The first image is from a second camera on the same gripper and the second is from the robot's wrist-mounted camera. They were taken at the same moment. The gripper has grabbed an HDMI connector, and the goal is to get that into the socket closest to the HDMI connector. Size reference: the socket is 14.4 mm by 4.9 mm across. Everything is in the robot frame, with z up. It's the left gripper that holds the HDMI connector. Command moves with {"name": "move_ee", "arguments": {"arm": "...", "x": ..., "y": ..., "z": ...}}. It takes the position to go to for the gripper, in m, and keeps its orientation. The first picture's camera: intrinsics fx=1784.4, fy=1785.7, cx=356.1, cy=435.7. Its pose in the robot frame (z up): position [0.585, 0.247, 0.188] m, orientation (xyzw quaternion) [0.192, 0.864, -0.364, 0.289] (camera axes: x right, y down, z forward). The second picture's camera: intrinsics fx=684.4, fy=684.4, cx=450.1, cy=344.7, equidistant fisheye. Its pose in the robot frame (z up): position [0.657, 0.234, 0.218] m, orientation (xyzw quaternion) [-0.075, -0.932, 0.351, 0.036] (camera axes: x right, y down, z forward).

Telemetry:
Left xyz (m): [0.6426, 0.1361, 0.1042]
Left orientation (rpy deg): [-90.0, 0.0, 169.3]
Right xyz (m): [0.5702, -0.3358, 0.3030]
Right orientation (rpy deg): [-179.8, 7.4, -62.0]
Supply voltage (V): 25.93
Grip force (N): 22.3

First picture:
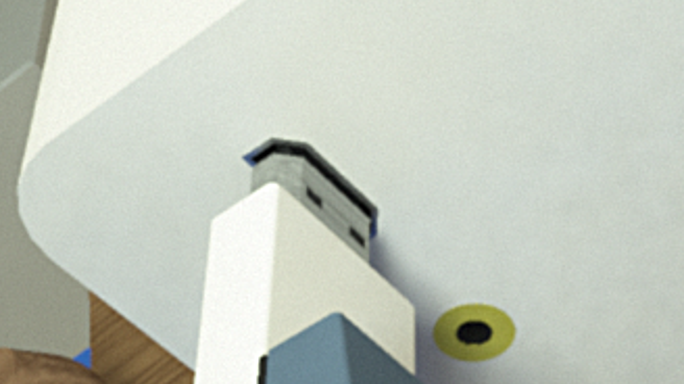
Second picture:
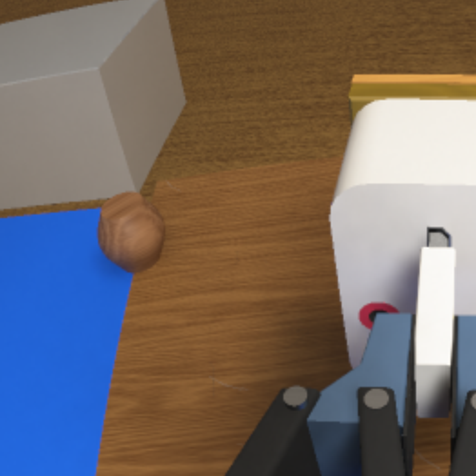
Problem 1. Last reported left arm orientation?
[-90.0, 0.0, 169.3]
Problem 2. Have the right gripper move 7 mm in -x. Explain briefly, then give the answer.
Now at [0.5702, -0.3358, 0.3030]
Move by [-0.0070, 0.0000, 0.0000]
x: 0.5702 - 0.0070 = 0.5632
y: -0.3358 + 0.0000 = -0.3358
z: 0.3030 + 0.0000 = 0.3030
=> {"name": "move_ee", "arguments": {"arm": "right", "x": 0.5632, "y": -0.3358, "z": 0.3030}}
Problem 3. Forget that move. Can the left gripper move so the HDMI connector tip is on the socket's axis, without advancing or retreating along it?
{"name": "move_ee", "arguments": {"arm": "left", "x": 0.6426, "y": 0.1361, "z": 0.1042}}
